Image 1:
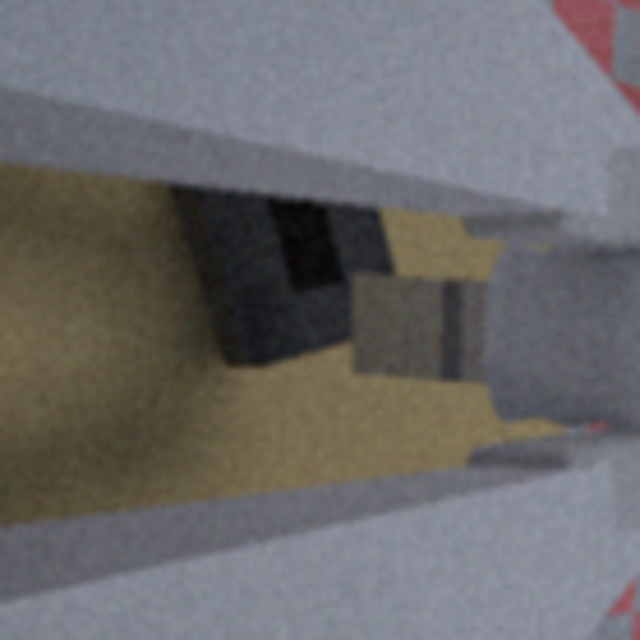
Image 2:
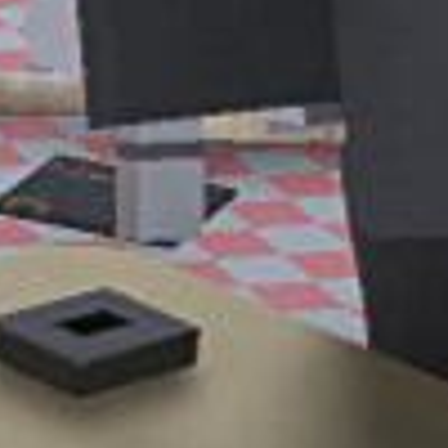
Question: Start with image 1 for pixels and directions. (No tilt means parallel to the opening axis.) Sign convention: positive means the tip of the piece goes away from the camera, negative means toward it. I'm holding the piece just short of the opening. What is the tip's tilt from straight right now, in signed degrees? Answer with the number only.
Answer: -15
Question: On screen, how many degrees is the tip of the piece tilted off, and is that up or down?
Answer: 5°, up
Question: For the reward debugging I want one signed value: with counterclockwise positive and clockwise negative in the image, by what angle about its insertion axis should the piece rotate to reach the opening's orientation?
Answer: 15°
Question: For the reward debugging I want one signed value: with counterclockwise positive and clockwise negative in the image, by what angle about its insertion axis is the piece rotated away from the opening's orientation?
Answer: -15°
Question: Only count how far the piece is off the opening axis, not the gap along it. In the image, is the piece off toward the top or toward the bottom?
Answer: Bottom
